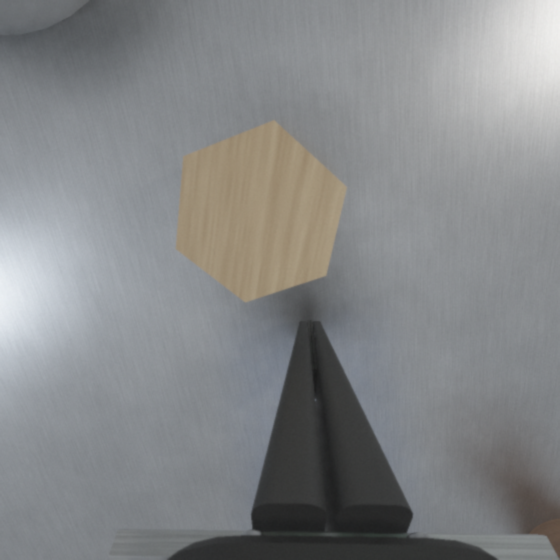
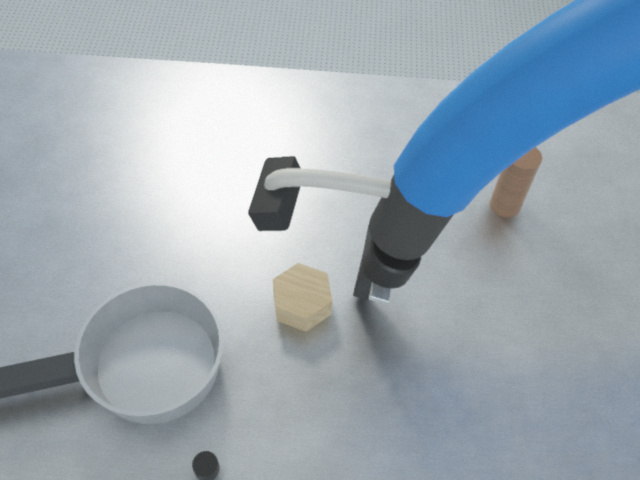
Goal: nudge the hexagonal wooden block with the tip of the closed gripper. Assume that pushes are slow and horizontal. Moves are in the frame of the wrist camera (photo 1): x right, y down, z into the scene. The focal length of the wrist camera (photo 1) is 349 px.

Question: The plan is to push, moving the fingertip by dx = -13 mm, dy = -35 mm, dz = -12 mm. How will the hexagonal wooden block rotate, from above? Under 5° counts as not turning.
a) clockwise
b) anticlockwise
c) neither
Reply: c

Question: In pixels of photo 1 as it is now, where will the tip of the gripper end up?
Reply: (279, 250)

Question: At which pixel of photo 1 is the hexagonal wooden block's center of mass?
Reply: (261, 213)
